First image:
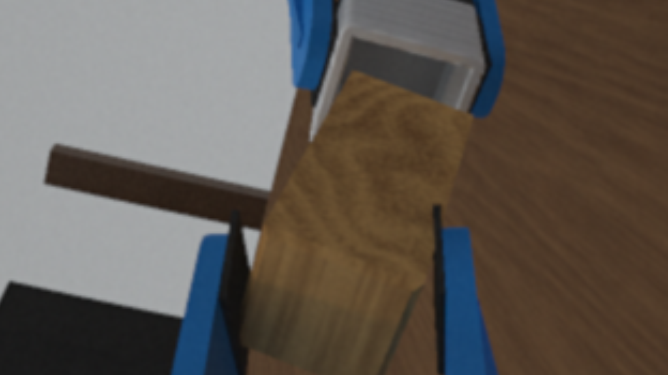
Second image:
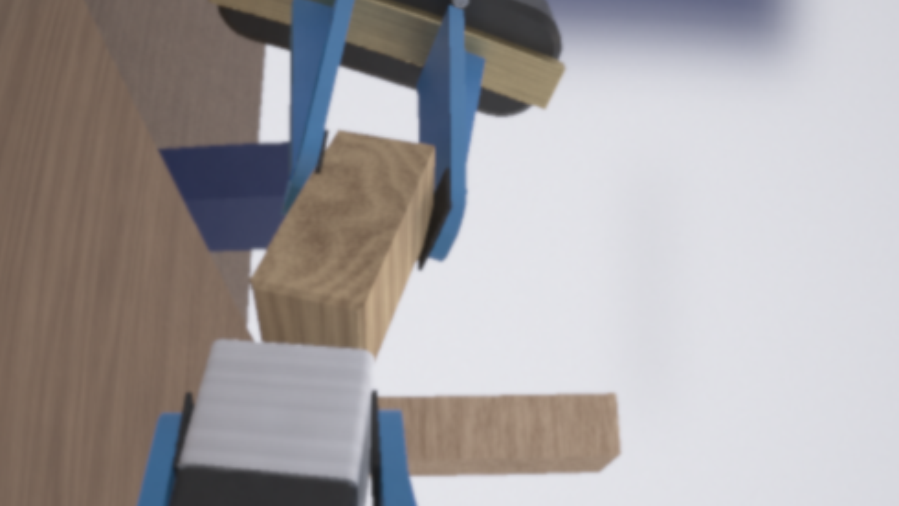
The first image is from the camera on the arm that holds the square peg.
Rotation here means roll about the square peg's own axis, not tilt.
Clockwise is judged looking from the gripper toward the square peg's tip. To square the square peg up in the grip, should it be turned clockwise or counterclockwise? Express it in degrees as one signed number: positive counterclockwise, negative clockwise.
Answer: +19.3
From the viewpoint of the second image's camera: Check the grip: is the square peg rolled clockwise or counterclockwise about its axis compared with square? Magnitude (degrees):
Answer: Counterclockwise, 19.3°
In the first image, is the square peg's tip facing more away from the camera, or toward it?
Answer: Away
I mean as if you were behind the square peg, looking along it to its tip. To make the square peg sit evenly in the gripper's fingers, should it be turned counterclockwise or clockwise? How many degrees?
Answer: Counterclockwise, 19.3°
